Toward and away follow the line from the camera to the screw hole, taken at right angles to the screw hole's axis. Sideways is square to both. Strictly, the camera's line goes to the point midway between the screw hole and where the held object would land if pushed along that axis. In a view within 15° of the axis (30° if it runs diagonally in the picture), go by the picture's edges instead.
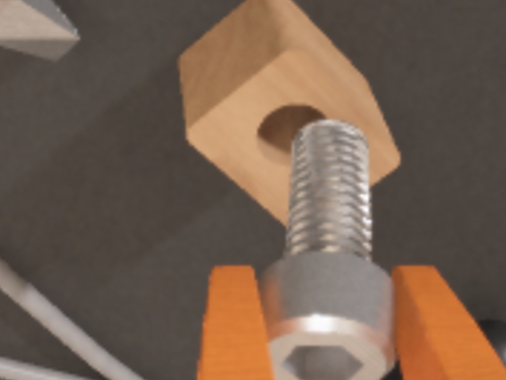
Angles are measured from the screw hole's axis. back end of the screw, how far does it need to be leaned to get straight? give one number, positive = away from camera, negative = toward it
-7°
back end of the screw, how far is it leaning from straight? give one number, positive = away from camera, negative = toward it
+7°
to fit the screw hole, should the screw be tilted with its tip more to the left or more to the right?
left
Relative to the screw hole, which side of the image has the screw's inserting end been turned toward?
Right
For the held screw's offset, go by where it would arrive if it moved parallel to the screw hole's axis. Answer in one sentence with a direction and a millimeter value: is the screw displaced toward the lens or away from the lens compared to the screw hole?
It is displaced 2.6 mm toward the lens.
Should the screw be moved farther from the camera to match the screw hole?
Yes
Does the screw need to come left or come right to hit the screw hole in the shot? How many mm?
Left, 6.8 mm
